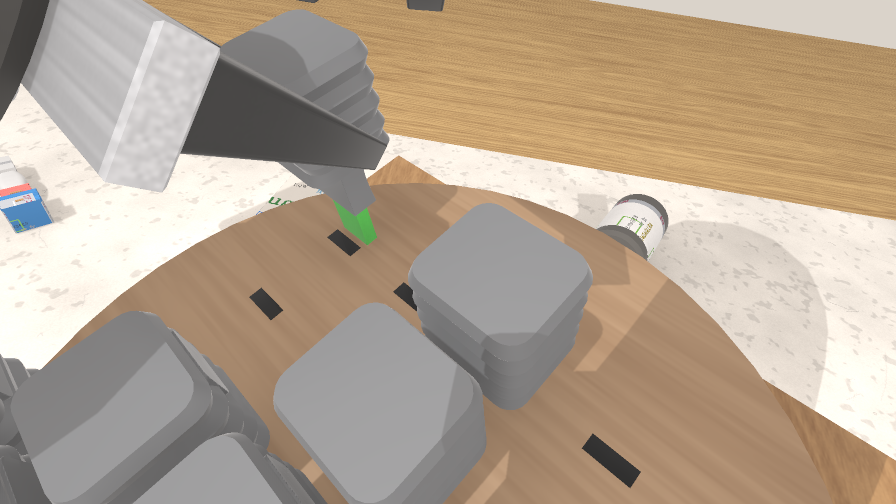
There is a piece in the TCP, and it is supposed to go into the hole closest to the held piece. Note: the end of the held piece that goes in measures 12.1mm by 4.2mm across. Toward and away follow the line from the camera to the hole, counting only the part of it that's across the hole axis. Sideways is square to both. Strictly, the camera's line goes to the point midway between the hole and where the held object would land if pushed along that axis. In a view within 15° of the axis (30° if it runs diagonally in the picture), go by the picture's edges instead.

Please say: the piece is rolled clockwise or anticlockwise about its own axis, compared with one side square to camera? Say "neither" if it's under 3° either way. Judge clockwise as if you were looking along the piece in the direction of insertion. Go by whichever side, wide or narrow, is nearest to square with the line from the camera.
anticlockwise

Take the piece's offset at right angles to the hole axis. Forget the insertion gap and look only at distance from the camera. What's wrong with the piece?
Too far from the camera.

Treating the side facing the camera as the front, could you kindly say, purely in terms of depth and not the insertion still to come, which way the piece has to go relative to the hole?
Toward the front

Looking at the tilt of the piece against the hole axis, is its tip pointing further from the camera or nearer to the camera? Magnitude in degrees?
0°

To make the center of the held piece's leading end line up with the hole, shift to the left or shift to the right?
left

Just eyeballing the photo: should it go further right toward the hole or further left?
It should go further left.

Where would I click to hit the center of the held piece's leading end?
[360, 233]

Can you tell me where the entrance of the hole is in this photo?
[343, 242]

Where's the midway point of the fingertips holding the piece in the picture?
[331, 126]

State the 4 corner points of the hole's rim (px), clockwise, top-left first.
[326, 237], [337, 229], [361, 247], [350, 256]

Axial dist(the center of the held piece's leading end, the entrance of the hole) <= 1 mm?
yes

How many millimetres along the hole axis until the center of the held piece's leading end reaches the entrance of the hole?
0 mm

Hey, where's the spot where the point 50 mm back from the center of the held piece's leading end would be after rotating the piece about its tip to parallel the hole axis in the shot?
[311, 103]

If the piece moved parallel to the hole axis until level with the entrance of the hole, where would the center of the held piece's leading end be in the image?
[361, 233]

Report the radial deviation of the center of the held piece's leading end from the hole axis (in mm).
6 mm
